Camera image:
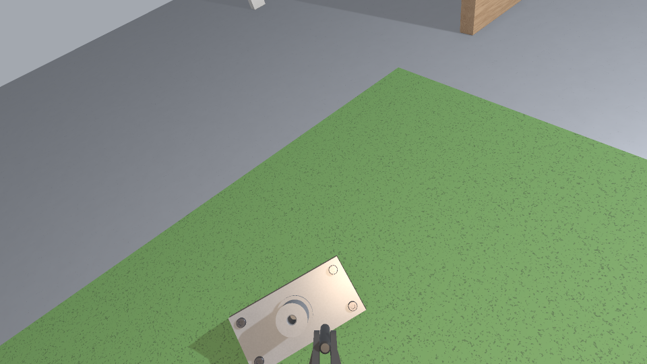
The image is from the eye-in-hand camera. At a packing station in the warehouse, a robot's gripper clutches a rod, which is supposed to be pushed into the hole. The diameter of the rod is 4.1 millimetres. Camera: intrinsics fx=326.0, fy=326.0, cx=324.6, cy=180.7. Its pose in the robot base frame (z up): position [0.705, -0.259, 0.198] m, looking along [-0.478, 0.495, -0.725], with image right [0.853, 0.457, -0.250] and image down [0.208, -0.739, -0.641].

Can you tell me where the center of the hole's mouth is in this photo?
x=291, y=320
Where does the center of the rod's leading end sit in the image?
x=325, y=328
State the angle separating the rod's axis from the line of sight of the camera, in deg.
11
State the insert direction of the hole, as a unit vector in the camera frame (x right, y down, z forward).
[0.00, 0.24, 0.97]
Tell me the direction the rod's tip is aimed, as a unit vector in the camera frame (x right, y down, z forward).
[0.00, 0.24, 0.97]
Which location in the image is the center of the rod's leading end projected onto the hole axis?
x=286, y=329
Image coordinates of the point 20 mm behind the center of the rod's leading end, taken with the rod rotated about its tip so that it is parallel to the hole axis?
x=325, y=339
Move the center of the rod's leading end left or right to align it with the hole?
Left
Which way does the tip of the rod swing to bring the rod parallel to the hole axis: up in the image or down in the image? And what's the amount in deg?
0°
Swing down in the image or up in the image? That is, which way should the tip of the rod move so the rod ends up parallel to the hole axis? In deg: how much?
0°
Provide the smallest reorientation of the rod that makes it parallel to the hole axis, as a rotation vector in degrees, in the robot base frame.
[0, 0, 0]
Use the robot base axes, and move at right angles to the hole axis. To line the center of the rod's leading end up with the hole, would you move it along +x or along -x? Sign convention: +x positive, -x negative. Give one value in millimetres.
-14.2
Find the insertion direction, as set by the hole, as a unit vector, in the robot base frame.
[-0.42, 0.31, -0.86]
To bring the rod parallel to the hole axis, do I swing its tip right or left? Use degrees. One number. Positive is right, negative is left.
0
